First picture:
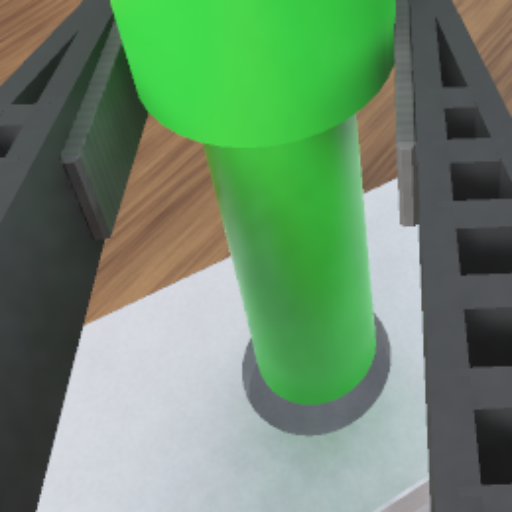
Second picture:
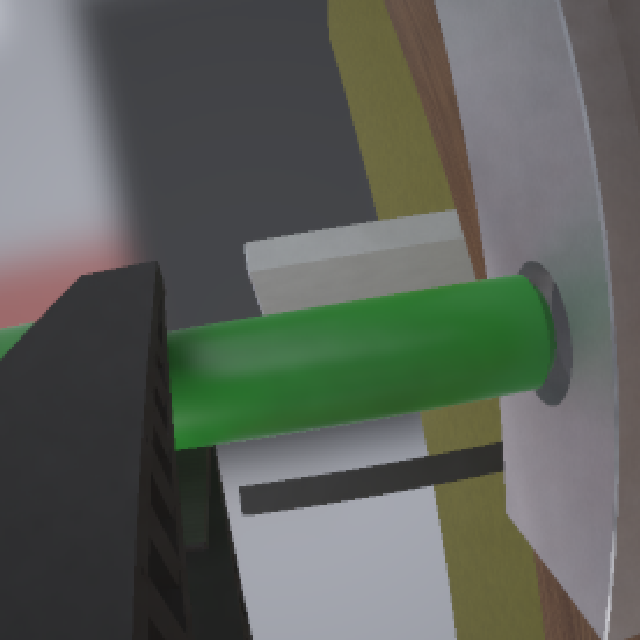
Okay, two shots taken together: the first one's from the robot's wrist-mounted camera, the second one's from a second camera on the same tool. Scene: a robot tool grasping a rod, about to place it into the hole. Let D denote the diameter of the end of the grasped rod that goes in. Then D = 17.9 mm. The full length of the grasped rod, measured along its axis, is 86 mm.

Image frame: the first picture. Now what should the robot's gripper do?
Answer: It's lined up and straight, so push it straight in.
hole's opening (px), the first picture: (317, 359)
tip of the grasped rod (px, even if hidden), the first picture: (317, 352)
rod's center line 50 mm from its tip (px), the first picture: (280, 124)
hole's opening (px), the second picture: (540, 333)
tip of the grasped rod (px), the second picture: (537, 329)
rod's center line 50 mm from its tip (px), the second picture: (217, 383)
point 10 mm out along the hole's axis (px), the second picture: (481, 344)
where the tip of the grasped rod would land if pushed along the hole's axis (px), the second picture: (538, 329)
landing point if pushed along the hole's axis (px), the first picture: (318, 353)
